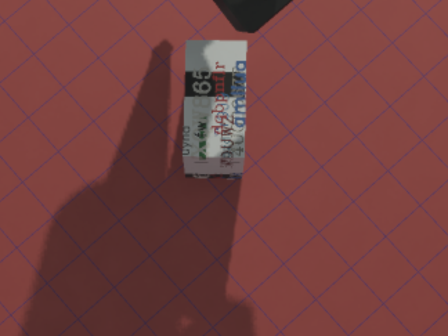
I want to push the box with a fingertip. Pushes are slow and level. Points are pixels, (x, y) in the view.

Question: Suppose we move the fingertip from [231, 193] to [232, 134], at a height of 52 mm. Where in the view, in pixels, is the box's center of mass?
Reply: [214, 111]

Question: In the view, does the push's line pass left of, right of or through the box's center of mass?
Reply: Right of it

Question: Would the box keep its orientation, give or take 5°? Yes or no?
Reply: No
